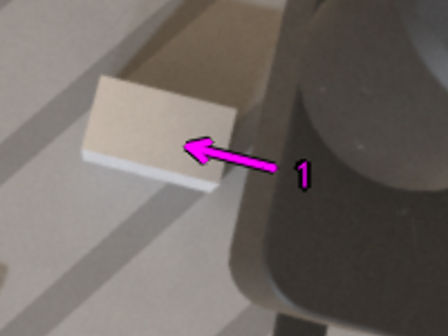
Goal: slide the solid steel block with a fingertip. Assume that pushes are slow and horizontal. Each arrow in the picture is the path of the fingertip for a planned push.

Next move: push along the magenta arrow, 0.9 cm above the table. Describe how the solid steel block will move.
It slides along with almost no turn.

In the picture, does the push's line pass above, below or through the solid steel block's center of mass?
Through it

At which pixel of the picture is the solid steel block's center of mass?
[156, 135]

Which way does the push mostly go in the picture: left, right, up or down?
left
